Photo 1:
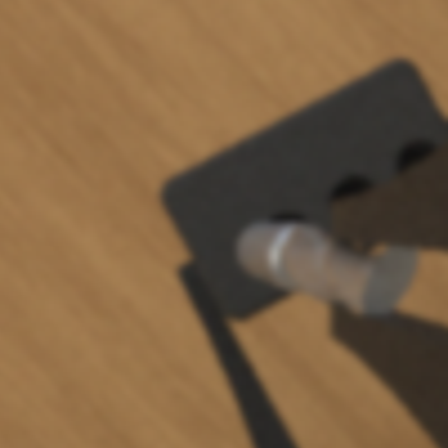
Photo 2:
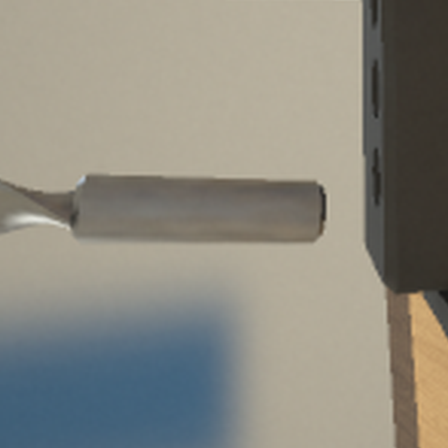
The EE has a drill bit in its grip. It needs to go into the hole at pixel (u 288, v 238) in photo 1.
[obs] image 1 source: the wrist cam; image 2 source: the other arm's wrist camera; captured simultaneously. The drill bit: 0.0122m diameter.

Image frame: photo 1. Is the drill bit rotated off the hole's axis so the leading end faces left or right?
Left
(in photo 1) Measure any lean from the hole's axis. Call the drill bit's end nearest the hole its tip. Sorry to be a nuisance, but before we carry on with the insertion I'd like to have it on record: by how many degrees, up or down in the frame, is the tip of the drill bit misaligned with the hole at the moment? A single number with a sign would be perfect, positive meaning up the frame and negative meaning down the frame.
+3°
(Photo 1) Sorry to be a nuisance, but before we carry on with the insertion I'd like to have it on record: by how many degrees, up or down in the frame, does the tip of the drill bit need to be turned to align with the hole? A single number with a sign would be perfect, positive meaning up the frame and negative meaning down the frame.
-3°
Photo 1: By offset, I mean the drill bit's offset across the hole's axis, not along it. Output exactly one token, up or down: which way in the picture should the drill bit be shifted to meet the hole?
up
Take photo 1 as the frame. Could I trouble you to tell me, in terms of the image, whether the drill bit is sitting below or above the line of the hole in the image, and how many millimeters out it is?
Below, 3 mm
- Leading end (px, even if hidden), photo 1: [264, 250]
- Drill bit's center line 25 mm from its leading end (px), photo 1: [285, 255]
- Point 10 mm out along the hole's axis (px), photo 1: [290, 237]
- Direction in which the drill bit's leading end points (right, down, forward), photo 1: [-0.26, -0.01, 0.97]
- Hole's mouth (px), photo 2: [376, 176]
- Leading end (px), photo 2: [321, 211]
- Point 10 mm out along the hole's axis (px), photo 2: [326, 179]
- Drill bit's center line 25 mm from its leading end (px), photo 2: [188, 209]
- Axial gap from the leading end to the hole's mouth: 11 mm
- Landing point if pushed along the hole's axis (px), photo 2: [376, 208]
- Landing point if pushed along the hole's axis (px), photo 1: [262, 251]
